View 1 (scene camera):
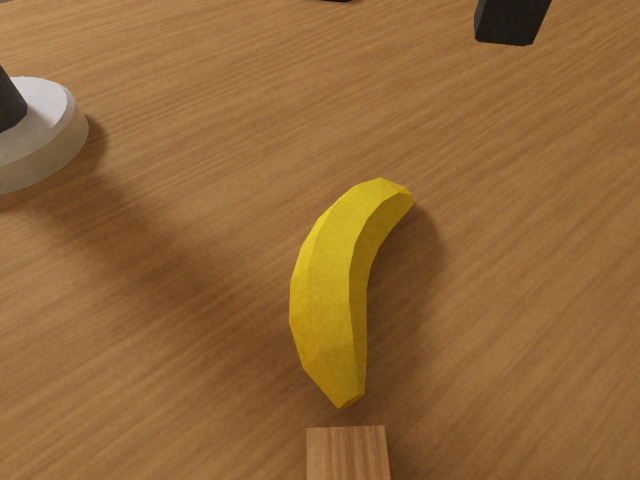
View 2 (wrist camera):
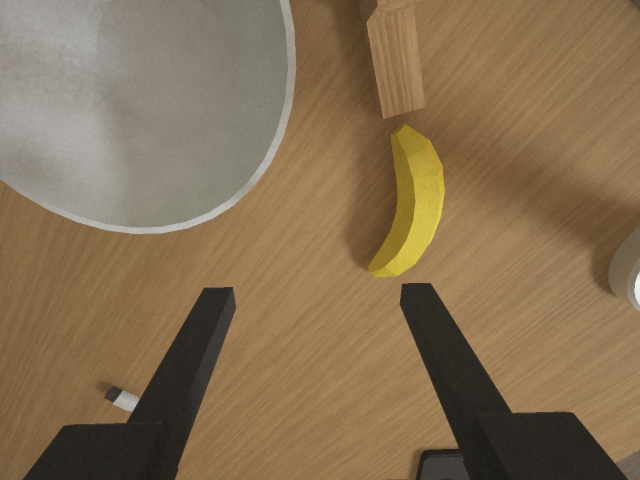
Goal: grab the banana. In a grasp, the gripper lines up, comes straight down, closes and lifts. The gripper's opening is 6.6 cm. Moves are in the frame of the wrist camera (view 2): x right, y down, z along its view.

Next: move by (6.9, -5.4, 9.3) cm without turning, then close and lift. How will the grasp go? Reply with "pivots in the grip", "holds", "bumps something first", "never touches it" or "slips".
holds
